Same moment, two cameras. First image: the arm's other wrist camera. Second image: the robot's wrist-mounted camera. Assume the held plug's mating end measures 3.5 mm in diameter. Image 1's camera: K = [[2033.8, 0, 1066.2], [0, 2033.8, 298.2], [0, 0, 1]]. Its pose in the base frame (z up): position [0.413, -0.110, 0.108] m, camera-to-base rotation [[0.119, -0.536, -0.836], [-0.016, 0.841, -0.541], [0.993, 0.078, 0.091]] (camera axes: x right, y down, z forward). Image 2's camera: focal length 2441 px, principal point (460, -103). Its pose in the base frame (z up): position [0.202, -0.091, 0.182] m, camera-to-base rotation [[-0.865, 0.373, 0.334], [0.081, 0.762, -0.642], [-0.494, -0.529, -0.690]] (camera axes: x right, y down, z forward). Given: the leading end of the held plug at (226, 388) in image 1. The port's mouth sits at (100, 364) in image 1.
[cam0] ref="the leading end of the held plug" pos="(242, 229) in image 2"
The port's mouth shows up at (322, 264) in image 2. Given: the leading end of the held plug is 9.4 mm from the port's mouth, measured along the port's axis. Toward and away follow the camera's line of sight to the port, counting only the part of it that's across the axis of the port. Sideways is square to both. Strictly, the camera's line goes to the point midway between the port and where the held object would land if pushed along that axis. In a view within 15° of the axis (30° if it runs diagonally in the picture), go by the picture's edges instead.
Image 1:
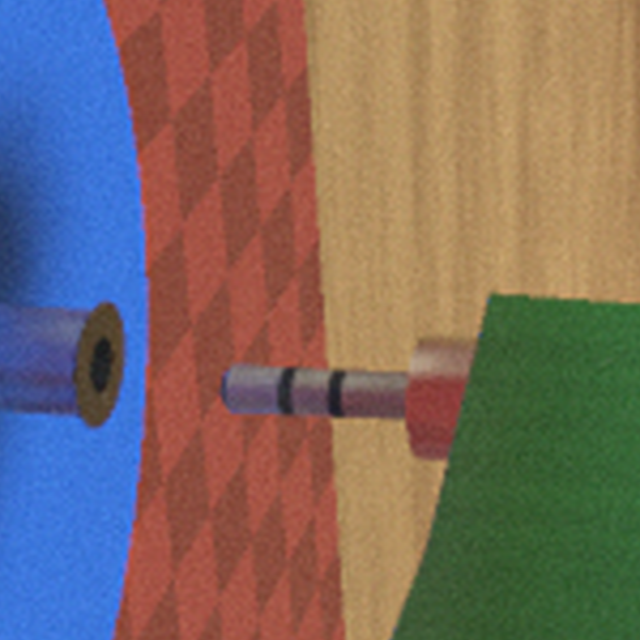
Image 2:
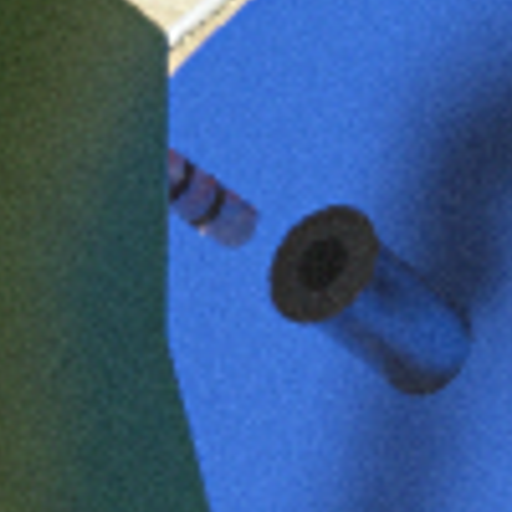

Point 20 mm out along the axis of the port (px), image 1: (383, 385)
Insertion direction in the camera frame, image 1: [-0.99, -0.08, -0.09]
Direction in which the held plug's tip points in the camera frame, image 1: [-1.00, -0.04, -0.04]
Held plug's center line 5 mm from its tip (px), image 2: (197, 198)
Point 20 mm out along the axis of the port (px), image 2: (161, 135)
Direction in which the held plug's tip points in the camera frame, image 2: [0.55, 0.51, 0.67]
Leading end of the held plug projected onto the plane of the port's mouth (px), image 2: (315, 286)
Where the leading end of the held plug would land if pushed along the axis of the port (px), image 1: (92, 378)
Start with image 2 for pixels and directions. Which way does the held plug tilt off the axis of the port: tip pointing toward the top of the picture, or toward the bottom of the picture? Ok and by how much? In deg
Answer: Up, 3°
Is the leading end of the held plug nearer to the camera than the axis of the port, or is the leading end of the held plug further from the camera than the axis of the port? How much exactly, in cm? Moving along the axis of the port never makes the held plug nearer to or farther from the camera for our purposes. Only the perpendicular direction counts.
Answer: Nearer, 0.08 cm
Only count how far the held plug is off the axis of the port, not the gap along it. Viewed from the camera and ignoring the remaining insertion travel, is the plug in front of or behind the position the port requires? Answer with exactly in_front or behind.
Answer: in_front
